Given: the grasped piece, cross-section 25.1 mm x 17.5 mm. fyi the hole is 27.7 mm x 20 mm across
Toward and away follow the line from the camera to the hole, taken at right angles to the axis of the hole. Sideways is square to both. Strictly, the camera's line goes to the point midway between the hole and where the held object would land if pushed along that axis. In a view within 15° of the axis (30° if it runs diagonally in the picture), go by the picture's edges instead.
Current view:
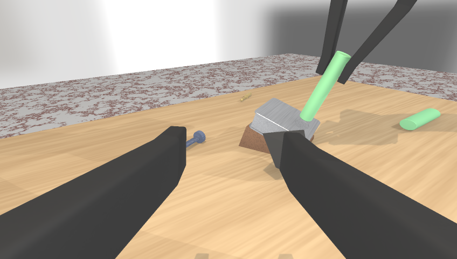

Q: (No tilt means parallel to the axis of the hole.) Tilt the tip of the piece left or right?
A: Right
